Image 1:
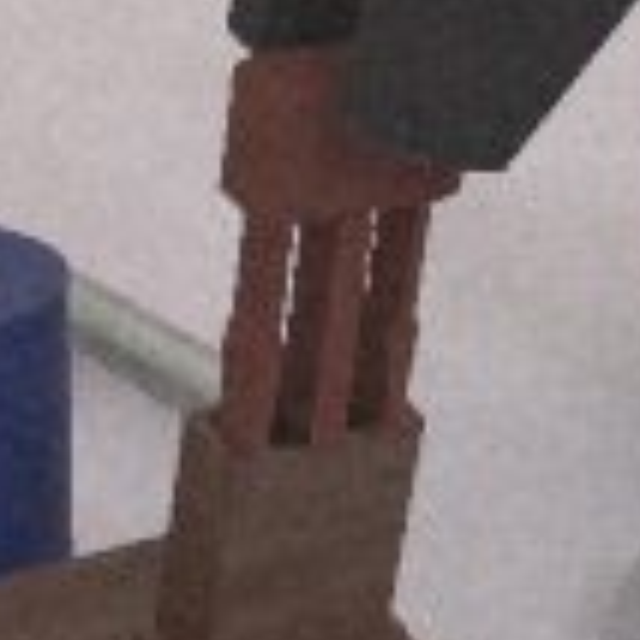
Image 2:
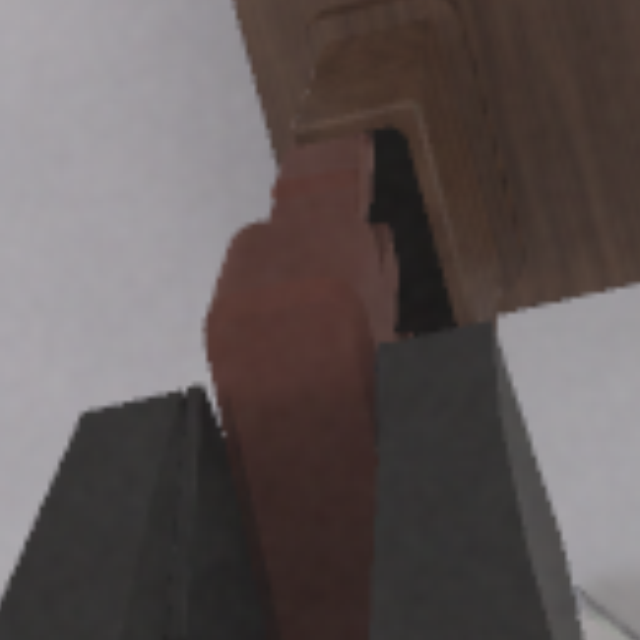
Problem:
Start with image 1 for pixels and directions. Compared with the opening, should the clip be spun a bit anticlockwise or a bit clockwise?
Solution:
anticlockwise
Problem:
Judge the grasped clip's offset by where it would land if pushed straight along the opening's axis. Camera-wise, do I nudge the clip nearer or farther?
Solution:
farther
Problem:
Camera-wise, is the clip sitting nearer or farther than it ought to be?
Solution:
nearer
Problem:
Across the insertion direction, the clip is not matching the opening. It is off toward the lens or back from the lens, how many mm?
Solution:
Toward the lens, 3.0 mm.
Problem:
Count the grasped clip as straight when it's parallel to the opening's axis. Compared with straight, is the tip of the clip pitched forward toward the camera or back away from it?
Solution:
The tip is pitched forward toward the camera.
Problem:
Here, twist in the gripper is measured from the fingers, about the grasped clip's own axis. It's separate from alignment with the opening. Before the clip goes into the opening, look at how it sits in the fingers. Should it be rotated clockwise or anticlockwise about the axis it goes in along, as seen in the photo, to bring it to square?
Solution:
It should be rotated anticlockwise.
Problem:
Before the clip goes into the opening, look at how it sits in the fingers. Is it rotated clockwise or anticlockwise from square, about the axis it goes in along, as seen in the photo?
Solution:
It's rotated clockwise from square.
